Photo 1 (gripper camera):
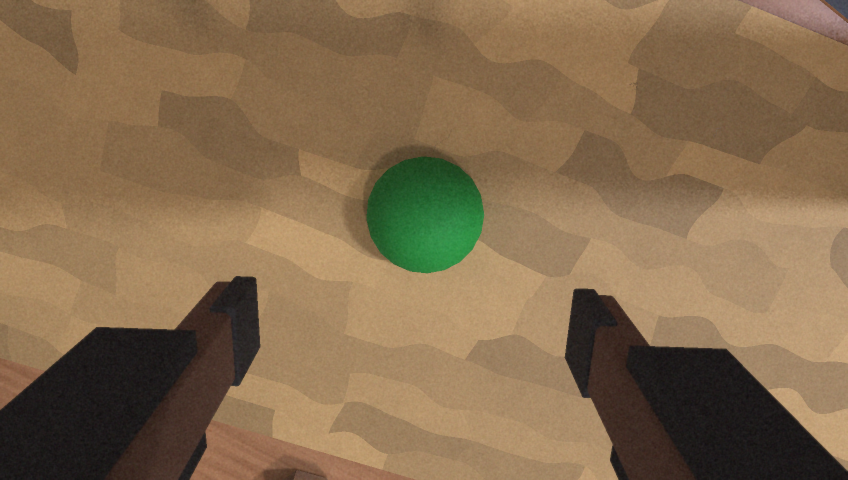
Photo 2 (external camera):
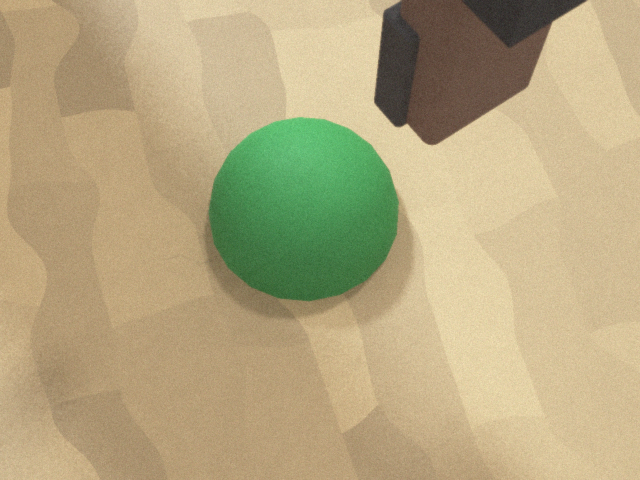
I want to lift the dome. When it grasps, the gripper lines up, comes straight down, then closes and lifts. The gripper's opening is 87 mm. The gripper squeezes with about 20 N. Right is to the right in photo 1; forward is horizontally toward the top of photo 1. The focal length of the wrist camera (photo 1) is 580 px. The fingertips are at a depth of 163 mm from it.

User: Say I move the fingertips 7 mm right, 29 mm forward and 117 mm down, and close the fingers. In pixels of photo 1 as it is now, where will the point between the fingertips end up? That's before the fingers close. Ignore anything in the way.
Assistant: (432, 146)

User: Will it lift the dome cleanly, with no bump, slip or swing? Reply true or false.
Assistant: false

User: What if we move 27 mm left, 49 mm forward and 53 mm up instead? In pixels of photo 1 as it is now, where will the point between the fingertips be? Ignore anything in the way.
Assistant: (245, 195)

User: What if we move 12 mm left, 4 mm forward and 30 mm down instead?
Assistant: (377, 265)

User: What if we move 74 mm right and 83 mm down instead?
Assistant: (595, 228)

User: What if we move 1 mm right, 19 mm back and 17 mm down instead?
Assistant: (418, 349)
